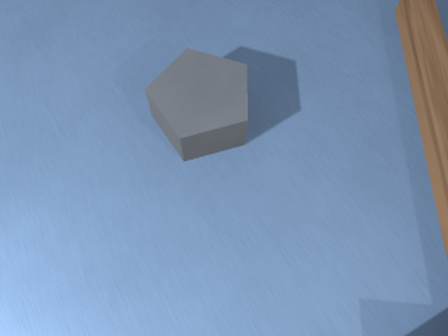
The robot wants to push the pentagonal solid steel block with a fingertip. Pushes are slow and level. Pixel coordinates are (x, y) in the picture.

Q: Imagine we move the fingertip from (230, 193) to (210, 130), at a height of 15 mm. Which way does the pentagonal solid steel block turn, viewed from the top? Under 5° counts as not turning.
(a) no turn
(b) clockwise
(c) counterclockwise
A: a
